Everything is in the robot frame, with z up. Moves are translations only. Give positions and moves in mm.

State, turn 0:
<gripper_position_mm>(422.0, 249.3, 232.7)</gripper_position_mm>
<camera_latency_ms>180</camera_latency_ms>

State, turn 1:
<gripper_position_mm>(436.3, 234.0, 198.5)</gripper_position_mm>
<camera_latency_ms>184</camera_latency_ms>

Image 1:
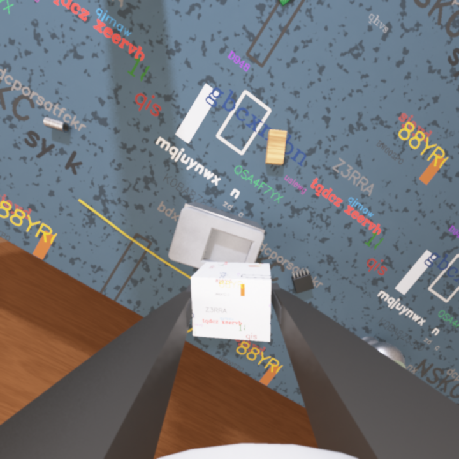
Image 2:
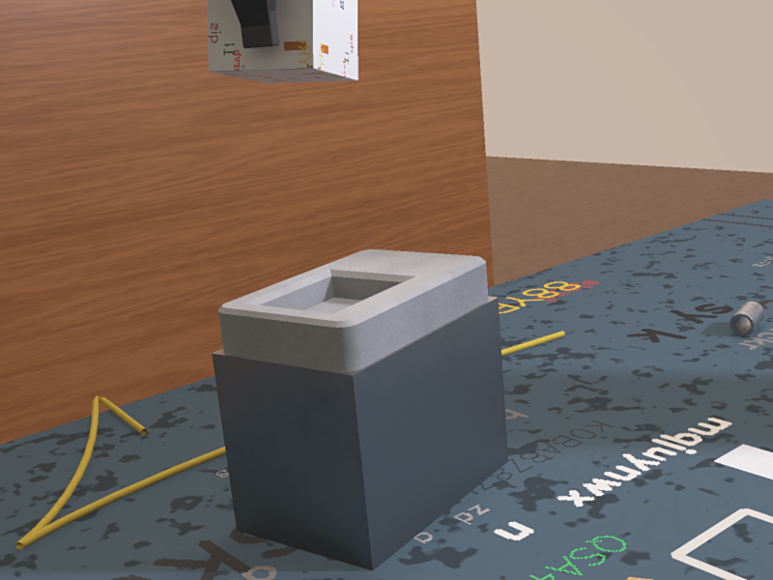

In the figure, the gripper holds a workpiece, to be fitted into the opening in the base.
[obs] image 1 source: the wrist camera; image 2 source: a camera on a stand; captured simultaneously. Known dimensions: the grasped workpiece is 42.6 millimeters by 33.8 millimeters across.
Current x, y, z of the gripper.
(436.3, 234.0, 198.5)
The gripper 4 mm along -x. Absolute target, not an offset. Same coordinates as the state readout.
(432.3, 234.0, 198.5)
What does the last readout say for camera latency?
184 ms
